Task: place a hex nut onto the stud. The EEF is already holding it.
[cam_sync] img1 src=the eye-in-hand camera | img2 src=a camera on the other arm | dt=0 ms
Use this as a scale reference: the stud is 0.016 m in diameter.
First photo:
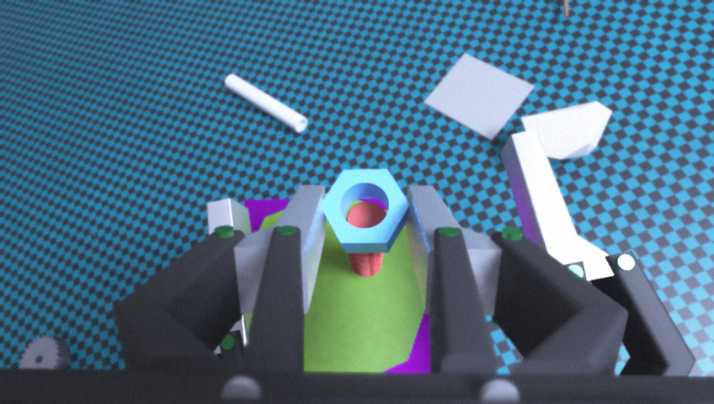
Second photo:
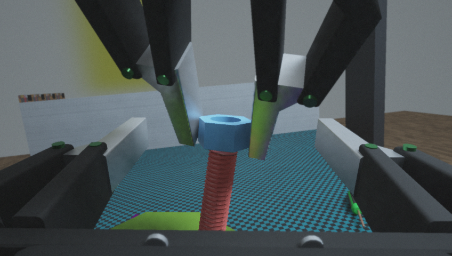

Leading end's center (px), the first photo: (367, 218)
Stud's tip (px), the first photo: (367, 220)
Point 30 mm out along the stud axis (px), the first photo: (368, 187)
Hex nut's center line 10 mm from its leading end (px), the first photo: (365, 208)
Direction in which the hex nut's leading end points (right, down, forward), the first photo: [0.09, 0.35, 0.93]
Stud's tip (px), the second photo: (223, 149)
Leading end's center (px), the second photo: (224, 144)
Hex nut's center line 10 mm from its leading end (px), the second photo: (225, 125)
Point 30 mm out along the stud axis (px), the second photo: (231, 93)
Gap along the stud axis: 2.8 mm
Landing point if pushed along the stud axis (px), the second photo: (223, 149)
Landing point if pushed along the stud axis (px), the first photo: (367, 220)

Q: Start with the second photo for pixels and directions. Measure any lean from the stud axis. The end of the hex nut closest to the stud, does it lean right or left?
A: It leans right.

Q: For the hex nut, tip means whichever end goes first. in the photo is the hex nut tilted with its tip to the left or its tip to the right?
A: right

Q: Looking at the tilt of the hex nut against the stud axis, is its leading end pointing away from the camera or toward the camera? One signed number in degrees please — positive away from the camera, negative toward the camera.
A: 0

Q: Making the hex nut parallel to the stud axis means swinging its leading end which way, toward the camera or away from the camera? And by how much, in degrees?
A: 0°

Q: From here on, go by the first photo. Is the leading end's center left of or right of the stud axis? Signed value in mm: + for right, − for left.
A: 0.0
